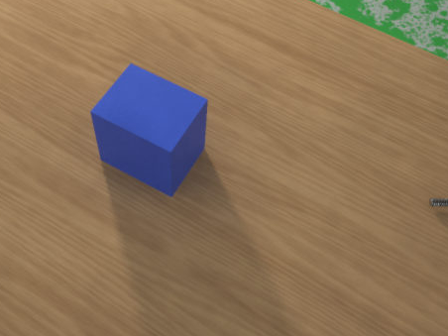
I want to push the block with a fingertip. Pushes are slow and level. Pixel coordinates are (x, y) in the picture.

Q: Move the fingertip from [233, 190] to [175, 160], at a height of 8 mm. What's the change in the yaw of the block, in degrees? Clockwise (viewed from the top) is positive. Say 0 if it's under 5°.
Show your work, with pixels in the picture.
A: In the picture, it goes mostly left.
The center of mass is at [151, 131]. Projected to the push's height, it's at [152, 148].
The push's line passes through the center of mass.
Pushing left, through the center of mass, slides it with almost no turn.
Answer: 0
